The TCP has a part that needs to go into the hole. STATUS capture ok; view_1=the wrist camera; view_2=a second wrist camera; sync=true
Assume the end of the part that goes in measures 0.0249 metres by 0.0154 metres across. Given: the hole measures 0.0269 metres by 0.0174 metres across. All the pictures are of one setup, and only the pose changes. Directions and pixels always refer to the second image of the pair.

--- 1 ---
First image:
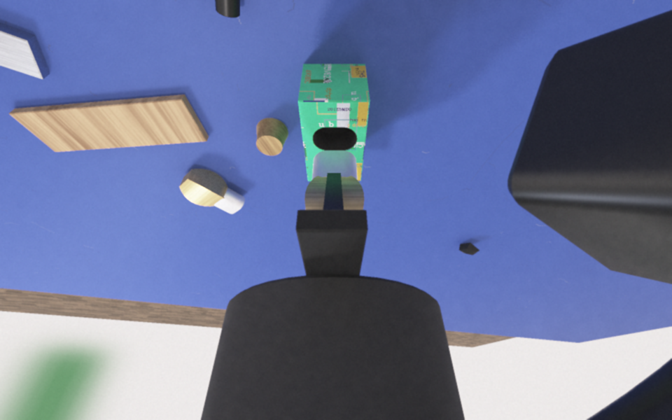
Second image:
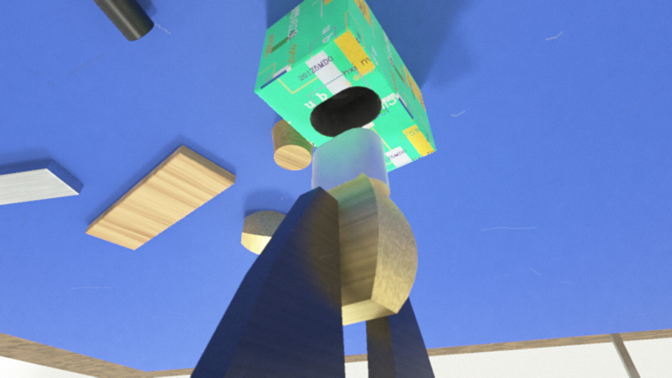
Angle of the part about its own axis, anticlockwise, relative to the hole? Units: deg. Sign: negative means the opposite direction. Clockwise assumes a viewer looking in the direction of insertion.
0.0
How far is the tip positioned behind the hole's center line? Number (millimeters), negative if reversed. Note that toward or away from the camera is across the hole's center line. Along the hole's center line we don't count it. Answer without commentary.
0.0
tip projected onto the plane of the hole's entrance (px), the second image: (345, 113)
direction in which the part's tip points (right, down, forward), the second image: [-0.02, -0.79, 0.61]

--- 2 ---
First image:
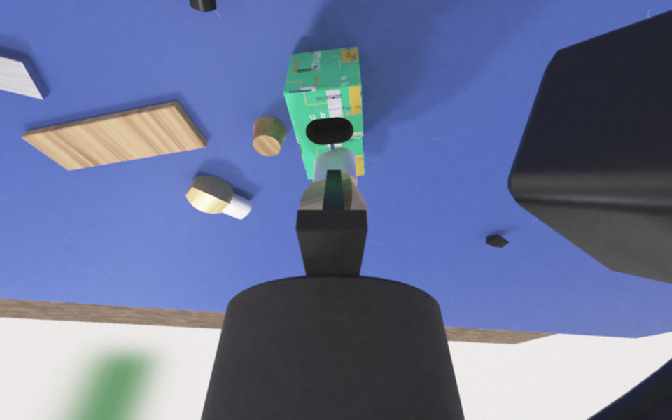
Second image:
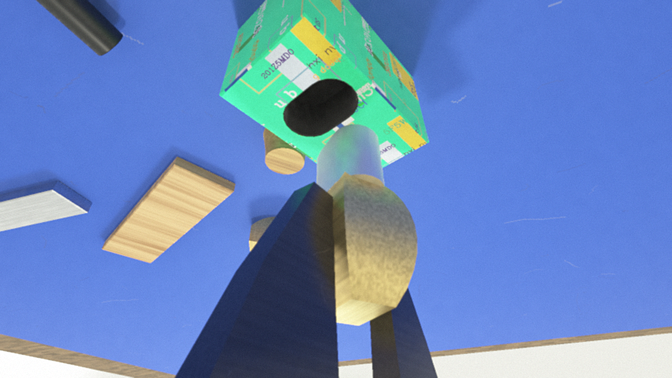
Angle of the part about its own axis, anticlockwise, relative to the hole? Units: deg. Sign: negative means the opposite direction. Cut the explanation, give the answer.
18.8
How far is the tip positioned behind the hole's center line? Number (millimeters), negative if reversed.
7.2
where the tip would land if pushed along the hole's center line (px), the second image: (345, 125)
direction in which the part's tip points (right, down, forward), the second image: [-0.02, -0.80, 0.61]

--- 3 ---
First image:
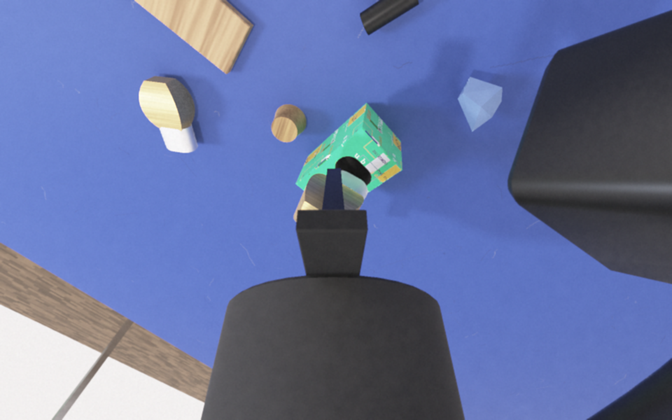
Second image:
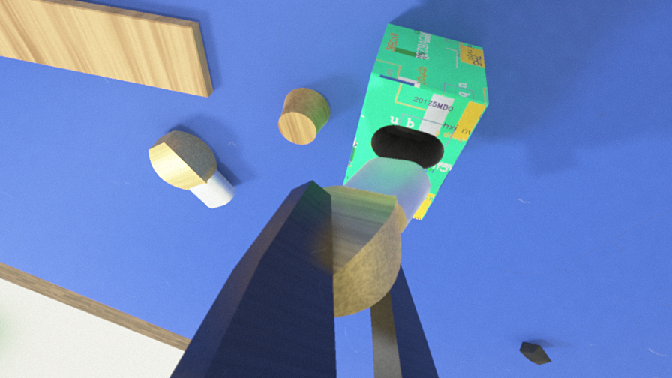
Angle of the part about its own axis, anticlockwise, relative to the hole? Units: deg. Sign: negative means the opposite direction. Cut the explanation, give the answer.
24.1
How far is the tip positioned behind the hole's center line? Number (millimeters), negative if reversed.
-1.5
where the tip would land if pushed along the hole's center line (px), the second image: (402, 144)
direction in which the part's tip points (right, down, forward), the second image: [0.53, -0.52, 0.66]
